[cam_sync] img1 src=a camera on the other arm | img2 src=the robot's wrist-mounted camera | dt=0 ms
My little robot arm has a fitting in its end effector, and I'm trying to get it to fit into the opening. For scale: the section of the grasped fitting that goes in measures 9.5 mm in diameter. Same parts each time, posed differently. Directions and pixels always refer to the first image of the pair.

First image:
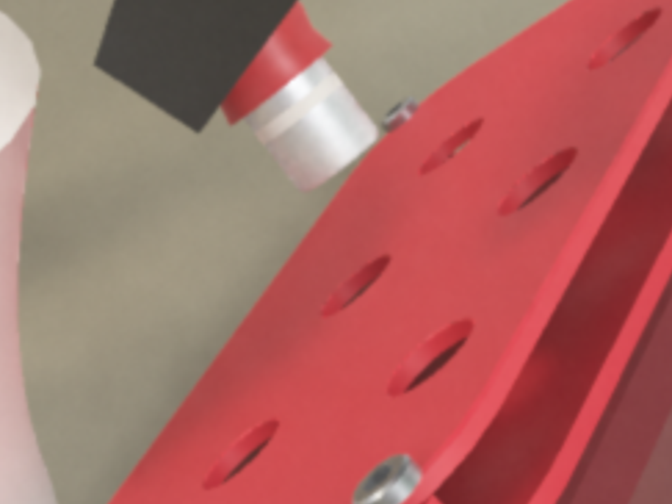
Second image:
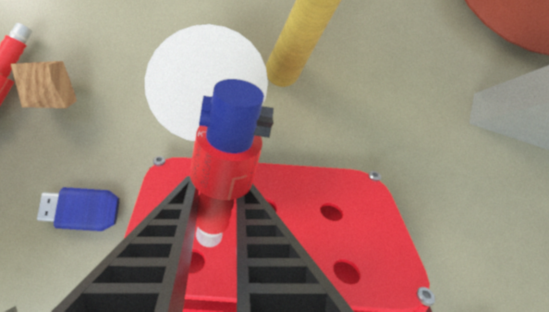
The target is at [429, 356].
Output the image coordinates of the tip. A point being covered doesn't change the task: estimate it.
[341, 163]
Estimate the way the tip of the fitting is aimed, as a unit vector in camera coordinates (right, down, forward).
[0.62, 0.77, 0.15]

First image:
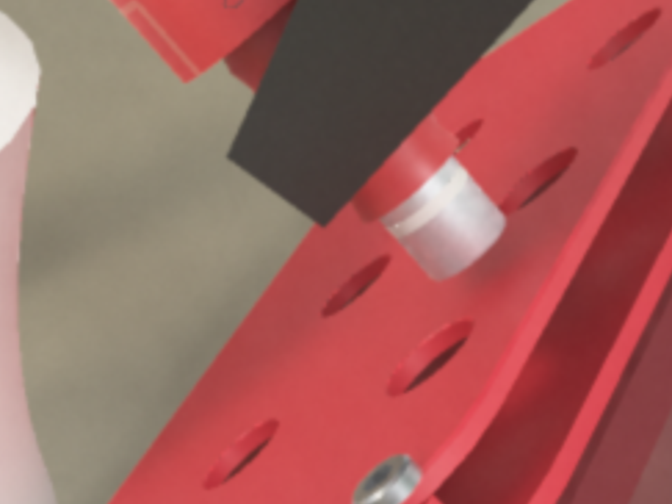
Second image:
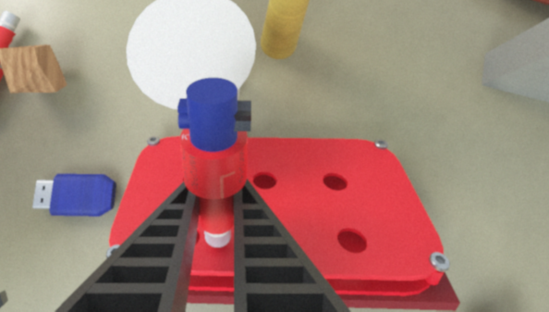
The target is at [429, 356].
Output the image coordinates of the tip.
[469, 249]
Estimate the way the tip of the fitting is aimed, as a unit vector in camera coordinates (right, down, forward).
[0.66, 0.72, 0.22]

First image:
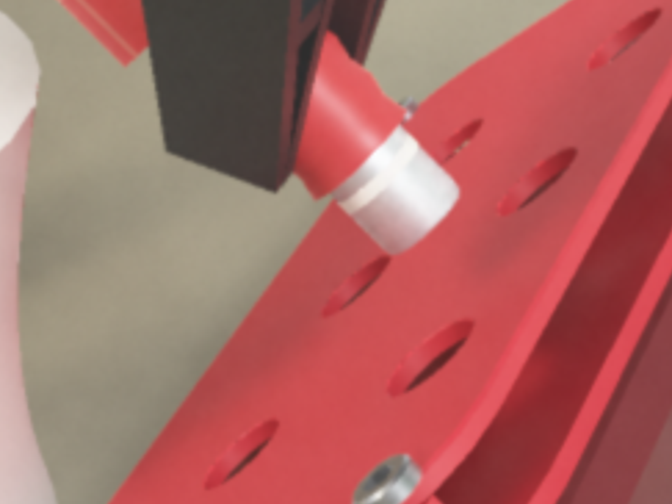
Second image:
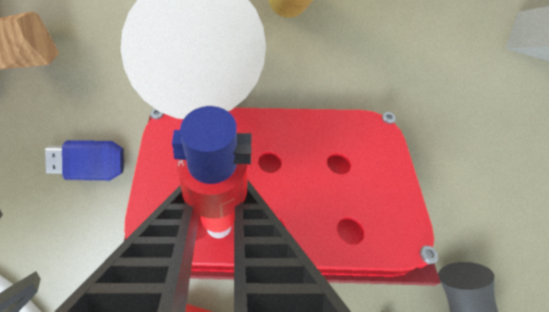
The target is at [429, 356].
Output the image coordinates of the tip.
[425, 222]
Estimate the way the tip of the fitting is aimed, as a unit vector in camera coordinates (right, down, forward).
[0.70, 0.69, 0.18]
